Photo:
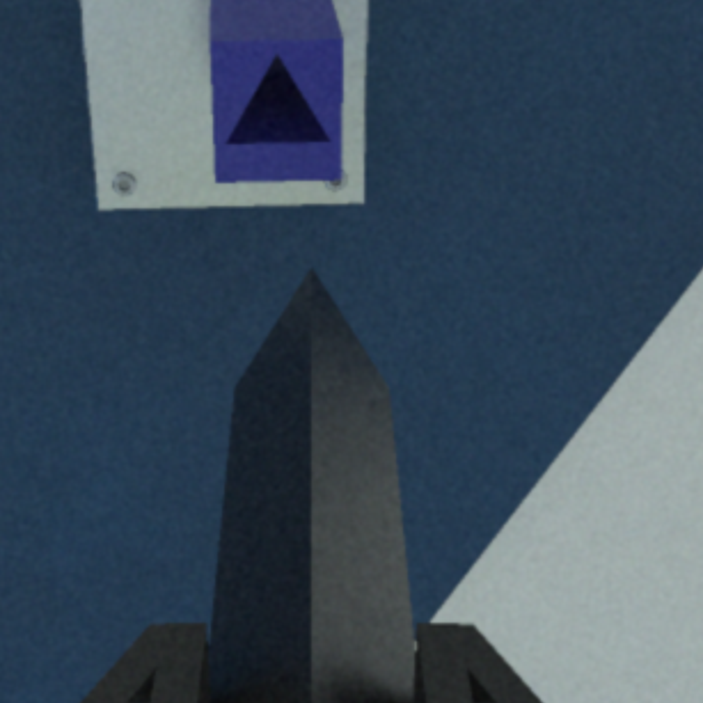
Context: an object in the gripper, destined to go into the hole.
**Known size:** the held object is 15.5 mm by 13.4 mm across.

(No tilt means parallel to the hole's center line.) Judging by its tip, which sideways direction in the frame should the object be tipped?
Left
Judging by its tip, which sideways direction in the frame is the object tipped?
Right
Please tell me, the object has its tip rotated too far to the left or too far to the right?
Too far to the right.
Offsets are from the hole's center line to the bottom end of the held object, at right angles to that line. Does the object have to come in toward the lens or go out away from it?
out
